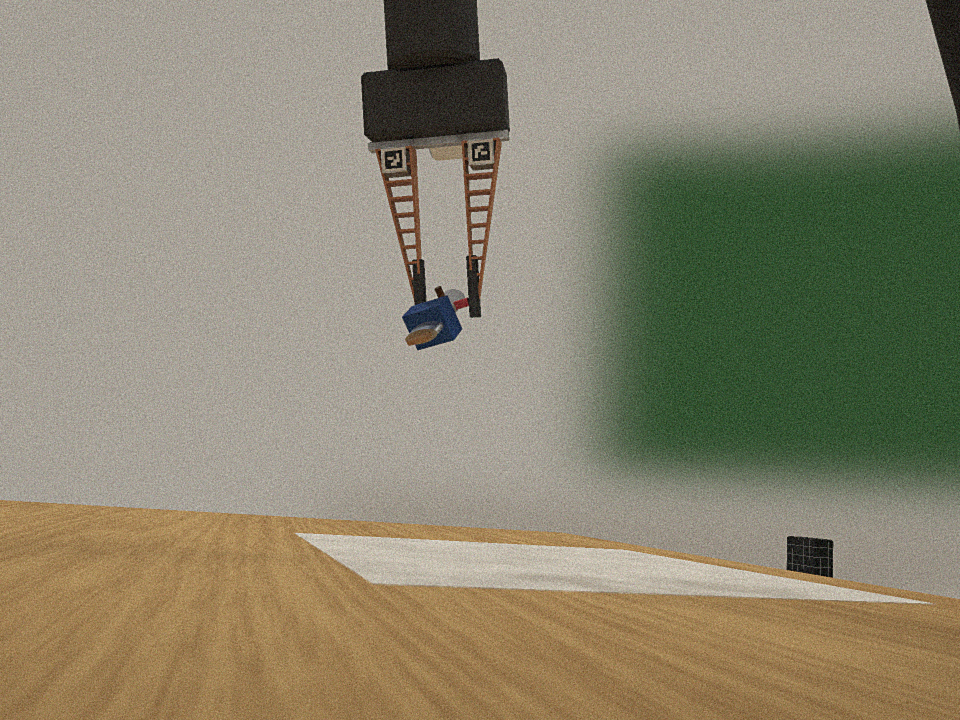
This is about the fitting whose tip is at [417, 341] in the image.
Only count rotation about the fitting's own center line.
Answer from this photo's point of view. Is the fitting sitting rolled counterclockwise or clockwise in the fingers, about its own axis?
Counterclockwise
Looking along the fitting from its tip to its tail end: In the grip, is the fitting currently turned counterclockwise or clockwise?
Counterclockwise
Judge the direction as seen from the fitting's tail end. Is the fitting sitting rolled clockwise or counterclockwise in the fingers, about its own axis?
Clockwise
